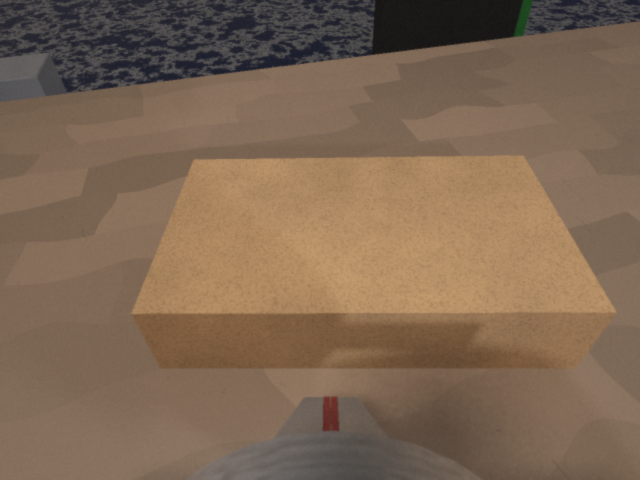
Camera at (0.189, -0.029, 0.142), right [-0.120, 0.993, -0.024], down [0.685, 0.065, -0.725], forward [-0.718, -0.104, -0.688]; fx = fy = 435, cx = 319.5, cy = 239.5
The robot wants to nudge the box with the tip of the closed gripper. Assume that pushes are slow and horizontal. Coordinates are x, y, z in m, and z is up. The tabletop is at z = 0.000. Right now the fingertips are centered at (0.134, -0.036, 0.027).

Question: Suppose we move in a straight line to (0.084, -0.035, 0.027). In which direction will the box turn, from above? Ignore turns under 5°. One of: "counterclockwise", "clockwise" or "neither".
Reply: neither
